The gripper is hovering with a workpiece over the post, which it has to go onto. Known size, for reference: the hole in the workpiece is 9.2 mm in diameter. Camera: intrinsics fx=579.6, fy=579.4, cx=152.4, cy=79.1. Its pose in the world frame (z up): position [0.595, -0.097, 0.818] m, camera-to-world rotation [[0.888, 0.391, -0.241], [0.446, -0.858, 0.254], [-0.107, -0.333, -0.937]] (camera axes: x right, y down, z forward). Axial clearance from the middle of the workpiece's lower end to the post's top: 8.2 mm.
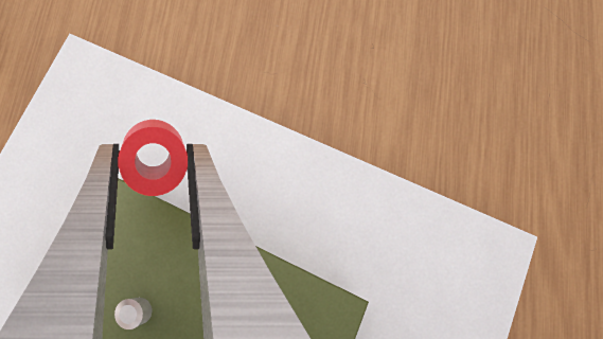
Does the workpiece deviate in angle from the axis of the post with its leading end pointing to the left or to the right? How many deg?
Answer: left, 6°

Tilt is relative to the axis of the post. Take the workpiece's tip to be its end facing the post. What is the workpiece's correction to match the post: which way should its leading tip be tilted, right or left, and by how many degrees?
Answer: Right, 6 degrees

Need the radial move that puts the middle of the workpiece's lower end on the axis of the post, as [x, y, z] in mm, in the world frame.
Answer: [12.5, -42.1, 0.0]

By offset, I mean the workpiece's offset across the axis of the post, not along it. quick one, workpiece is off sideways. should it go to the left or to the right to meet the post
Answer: to the left

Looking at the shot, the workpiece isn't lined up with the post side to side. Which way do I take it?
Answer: Left

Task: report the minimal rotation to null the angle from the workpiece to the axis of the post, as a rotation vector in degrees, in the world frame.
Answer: [-17, -15, 0]

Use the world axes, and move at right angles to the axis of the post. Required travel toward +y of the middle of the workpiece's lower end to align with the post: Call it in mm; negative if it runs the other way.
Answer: -42

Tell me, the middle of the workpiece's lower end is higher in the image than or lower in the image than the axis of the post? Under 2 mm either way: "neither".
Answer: higher

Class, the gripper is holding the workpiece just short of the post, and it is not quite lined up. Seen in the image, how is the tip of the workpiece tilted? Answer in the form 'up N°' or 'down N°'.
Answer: up 22°

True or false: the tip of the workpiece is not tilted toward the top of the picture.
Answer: False

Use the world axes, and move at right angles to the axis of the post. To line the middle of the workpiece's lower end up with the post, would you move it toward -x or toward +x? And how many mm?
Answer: +x, 13 mm
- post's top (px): [127, 314]
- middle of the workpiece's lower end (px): [152, 150]
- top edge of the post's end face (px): [128, 304]
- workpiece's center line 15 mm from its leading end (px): [152, 160]
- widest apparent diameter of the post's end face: 19 px
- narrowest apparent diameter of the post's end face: 17 px
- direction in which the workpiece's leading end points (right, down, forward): [0.00, -0.05, 1.00]
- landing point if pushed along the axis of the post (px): [155, 156]
